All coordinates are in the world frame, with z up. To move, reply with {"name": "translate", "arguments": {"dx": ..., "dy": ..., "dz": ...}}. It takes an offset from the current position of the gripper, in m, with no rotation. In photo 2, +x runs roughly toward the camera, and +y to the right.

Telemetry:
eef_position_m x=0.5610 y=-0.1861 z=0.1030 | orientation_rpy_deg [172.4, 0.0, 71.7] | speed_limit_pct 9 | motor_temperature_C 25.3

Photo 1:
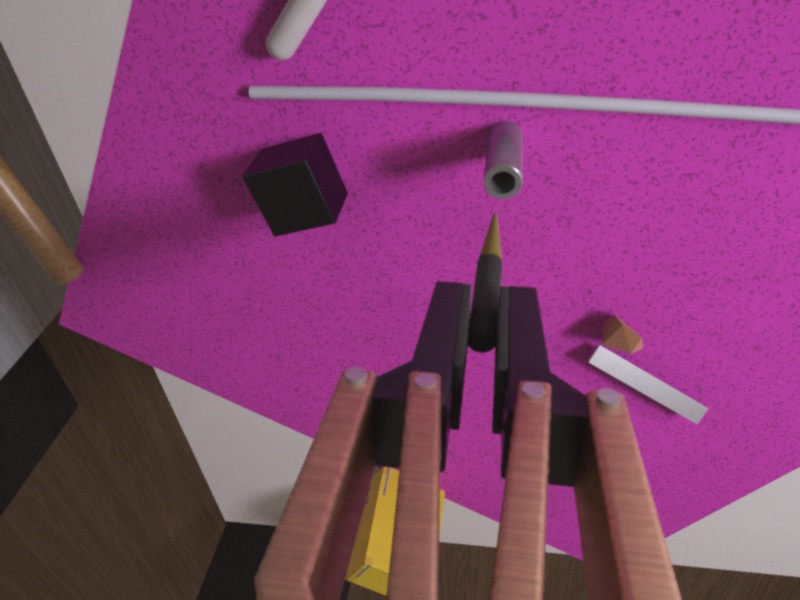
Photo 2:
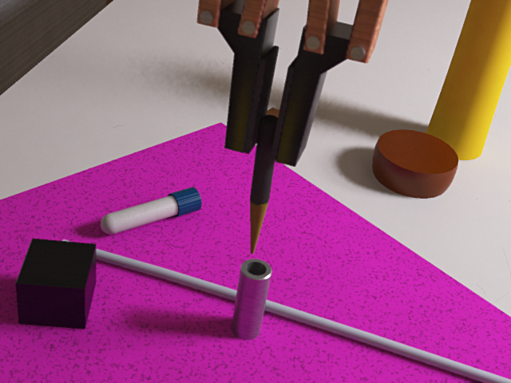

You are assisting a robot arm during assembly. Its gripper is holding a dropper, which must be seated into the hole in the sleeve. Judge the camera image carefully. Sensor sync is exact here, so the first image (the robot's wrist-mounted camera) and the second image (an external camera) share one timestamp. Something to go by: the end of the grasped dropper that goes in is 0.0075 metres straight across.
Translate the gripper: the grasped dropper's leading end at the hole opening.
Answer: {"name": "translate", "arguments": {"dx": -0.0047, "dy": 0.0037, "dz": -0.0126}}
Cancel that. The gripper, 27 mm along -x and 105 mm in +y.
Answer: {"name": "translate", "arguments": {"dx": -0.0270, "dy": 0.1050, "dz": 0.0000}}
